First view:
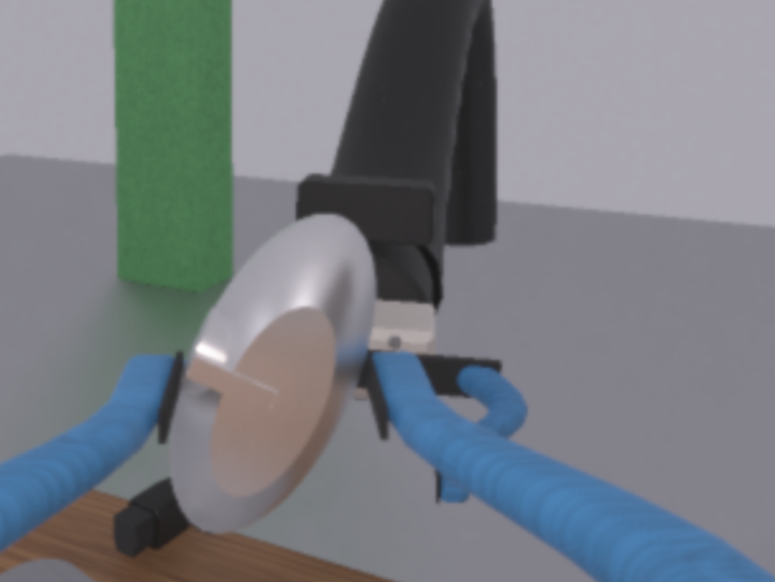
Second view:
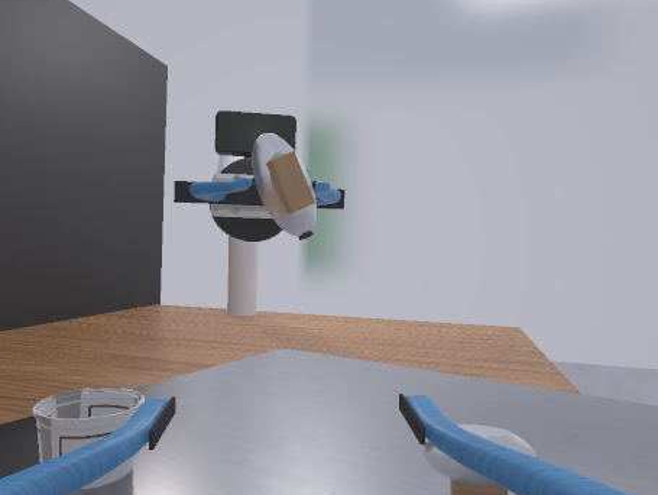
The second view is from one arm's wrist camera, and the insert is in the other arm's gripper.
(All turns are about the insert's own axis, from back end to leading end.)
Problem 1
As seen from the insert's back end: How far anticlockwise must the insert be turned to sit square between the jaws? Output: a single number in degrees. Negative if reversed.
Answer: 25
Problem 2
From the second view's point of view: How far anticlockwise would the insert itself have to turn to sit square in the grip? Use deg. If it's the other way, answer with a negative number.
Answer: -25
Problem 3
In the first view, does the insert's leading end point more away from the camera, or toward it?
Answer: Away
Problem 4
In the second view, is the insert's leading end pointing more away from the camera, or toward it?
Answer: Toward
